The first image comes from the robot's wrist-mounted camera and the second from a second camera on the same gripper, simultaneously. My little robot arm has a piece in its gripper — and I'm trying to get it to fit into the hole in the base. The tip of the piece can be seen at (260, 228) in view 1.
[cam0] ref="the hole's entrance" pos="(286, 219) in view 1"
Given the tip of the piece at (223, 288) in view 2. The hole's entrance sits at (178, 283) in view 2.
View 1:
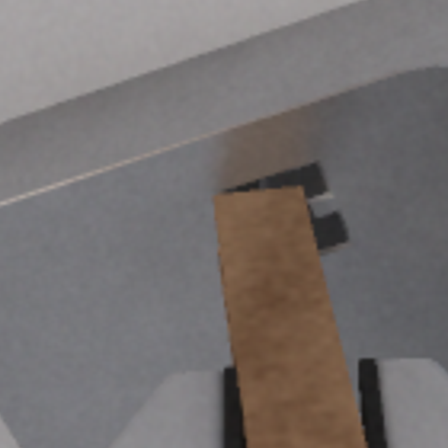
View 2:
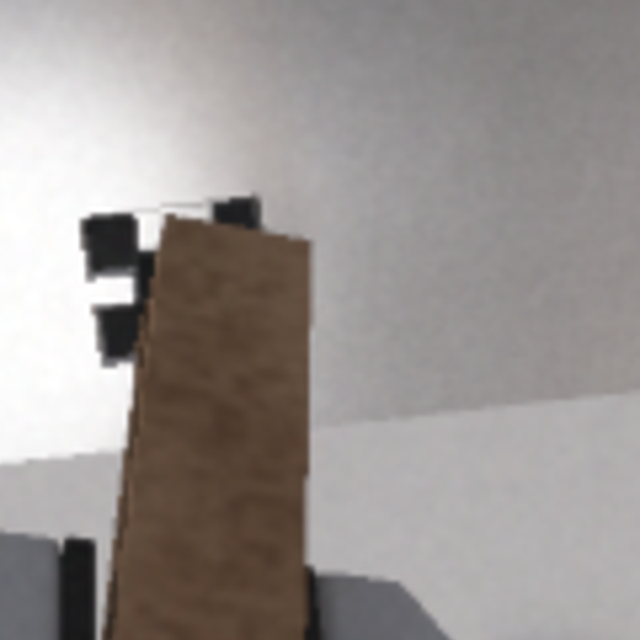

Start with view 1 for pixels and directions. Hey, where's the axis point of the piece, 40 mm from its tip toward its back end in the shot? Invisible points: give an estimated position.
(298, 432)
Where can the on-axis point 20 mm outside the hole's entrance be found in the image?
(291, 315)
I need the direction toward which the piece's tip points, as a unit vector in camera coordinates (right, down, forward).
[-0.13, -0.52, 0.84]
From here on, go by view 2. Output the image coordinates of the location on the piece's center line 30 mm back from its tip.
(205, 546)
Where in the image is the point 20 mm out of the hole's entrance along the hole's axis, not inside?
(188, 442)
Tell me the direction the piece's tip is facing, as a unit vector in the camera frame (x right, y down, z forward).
[0.04, -0.57, 0.82]
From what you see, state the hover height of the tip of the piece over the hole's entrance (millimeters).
0.8 mm
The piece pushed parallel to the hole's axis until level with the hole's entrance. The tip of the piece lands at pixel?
(223, 282)
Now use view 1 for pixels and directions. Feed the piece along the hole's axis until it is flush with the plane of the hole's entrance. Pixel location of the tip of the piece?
(260, 225)
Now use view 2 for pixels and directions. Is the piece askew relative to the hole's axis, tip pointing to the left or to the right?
Right
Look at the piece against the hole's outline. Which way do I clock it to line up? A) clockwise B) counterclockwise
B
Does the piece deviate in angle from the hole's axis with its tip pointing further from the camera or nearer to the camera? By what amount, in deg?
0°
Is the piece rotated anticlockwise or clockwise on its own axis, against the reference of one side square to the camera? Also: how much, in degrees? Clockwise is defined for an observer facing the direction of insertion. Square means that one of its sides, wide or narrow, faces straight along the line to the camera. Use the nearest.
Clockwise, 8°
